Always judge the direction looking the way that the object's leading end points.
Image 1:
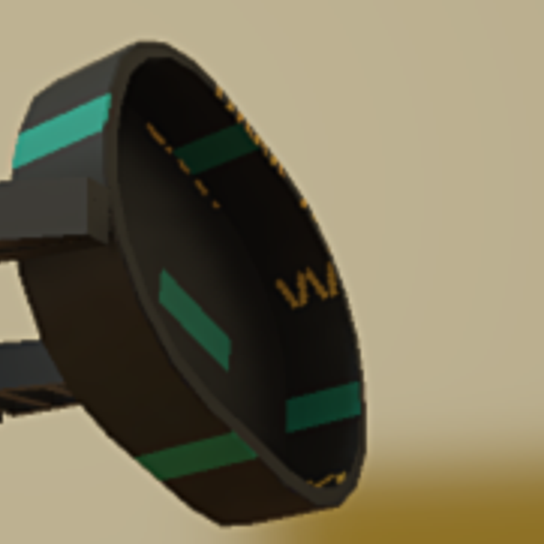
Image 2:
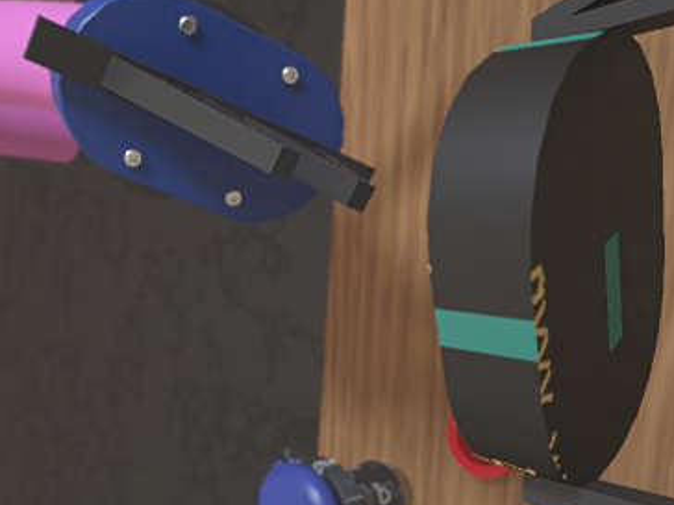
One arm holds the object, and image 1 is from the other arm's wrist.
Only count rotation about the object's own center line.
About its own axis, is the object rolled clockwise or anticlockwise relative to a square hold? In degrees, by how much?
23.6 degrees anticlockwise
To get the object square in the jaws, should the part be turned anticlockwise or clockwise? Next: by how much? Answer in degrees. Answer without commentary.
23.6 degrees clockwise
